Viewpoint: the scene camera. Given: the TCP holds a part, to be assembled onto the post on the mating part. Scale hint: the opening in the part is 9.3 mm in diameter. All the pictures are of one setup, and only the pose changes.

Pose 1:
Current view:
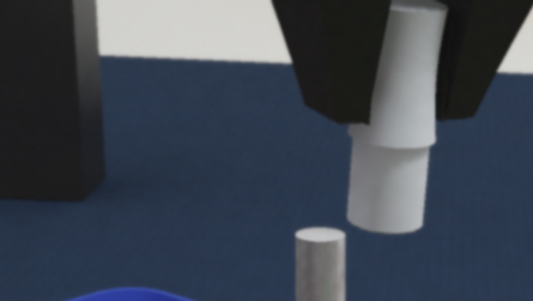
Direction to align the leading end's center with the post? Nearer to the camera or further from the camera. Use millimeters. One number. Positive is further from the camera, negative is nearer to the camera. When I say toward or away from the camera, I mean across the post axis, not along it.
-6.8
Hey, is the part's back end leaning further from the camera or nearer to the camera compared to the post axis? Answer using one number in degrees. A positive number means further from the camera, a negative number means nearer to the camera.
-2
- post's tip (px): [320, 234]

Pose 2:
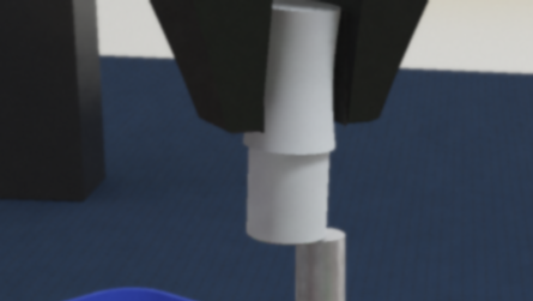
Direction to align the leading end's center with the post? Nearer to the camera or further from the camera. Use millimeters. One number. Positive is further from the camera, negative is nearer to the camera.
1.7
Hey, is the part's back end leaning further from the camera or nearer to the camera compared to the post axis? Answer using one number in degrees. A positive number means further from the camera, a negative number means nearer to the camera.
1
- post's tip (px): [320, 234]

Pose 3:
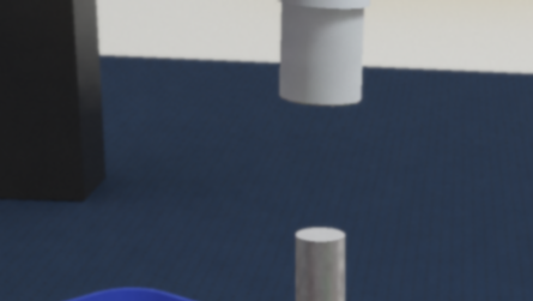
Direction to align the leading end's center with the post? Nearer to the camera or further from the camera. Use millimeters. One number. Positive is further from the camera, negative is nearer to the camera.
3.9
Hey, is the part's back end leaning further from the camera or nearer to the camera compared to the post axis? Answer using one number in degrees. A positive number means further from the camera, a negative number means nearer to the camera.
1
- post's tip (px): [320, 234]
